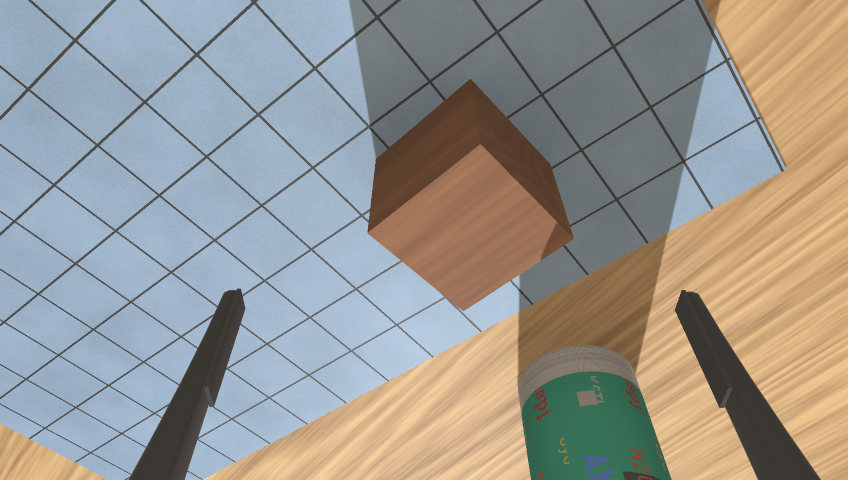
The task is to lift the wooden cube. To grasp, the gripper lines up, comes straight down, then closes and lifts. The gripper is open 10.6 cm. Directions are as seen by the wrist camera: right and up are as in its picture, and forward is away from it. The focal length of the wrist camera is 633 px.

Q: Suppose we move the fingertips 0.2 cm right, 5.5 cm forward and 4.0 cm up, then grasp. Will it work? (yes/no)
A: no
